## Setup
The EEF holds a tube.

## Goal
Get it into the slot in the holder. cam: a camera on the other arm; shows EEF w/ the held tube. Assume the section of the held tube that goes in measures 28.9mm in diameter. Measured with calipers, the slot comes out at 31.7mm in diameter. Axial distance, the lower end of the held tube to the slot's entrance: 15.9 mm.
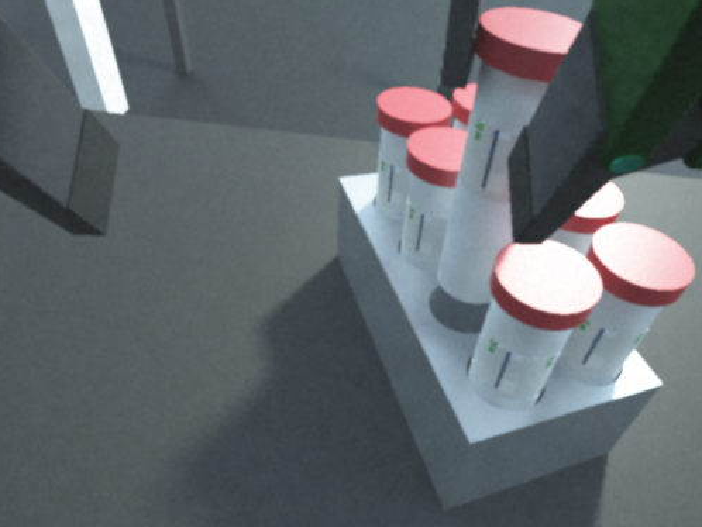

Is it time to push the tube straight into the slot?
Yes. It's lined up and straight, so slide it straight in.

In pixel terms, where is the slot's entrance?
(463, 306)

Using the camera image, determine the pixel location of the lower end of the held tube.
(470, 280)

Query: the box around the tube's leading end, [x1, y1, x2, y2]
[440, 260, 501, 302]

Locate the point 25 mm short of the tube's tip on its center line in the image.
(483, 234)

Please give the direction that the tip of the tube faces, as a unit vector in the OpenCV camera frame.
[-0.12, 0.70, 0.70]

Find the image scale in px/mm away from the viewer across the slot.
1.6

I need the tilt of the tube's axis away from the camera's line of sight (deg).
48

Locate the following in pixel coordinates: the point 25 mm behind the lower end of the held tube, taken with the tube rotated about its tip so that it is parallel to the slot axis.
(483, 234)

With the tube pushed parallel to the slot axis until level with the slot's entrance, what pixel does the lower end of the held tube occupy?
(463, 306)
